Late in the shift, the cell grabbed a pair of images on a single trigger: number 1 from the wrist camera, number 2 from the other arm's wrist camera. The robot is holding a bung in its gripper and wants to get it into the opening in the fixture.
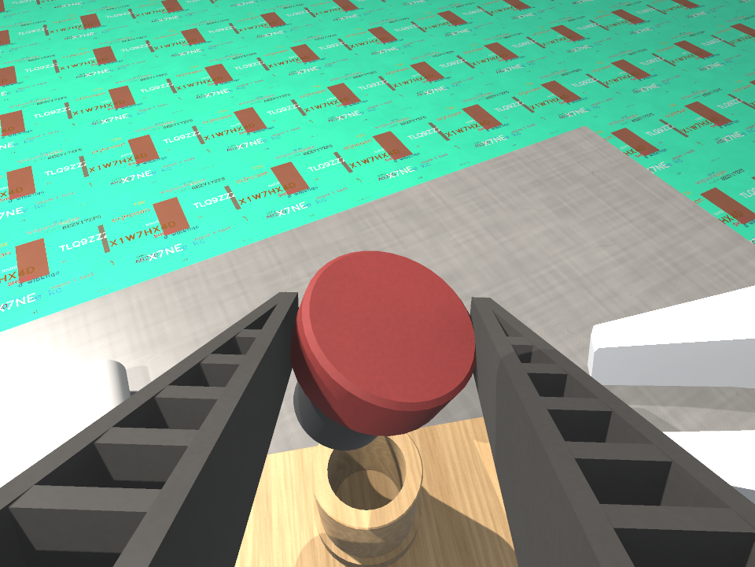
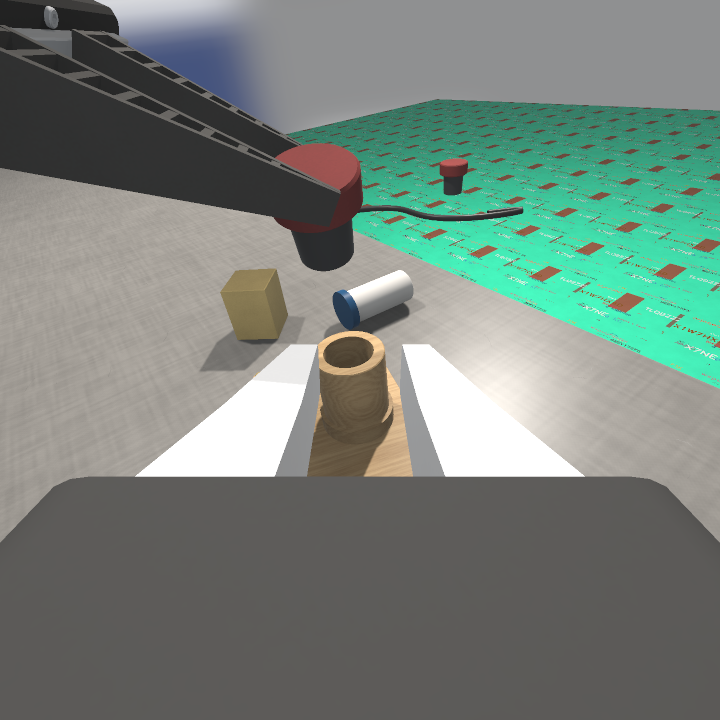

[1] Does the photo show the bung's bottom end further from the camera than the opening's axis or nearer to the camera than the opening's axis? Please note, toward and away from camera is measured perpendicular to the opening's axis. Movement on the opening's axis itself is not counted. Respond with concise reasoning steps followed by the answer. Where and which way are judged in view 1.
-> View 1: leading end at [341, 402], opening at [366, 468]
View 2: leading end at [326, 251], opening at [348, 351]
Let g be the gap along the axis, d the offset away from view 1's camera, and s the offset to the right in view 1
s ≈ -5.3 mm
In view 1 it looks 14.1 mm out along the axis: 0.34 g + 0.94 d + 0.05 s = 14.1
In view 2 it looks 40.4 mm out along the axis: 0.79 g + 0.06 d - 0.6 s = 40.4
Solving: g = 47.3 mm, d = -1.8 mm
Answer: nearer
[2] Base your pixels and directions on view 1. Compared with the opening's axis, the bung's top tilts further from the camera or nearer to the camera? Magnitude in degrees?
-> nearer, 4 degrees
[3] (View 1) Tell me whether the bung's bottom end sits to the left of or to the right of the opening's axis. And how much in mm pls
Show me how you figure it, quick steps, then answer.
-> Leading end at [341, 402], opening at [366, 468]
Gap along the axis ≈ 47.0 mm
Pushed straight in, it lands at [349, 476]
Its miss has a component of 18.1 px to the left
Scale that way ≈ 3.39 px/mm
Offset = 18.1 / 3.39 = 5.3 mm
Answer: left, 5.3 mm
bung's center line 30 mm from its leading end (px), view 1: [386, 333]
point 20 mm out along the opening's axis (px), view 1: [366, 441]
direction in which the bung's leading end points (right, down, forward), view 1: [-0.32, 0.59, 0.74]
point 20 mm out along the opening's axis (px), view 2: [342, 314]
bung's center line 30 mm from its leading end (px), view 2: [312, 182]
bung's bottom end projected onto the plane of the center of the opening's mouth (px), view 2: [342, 345]
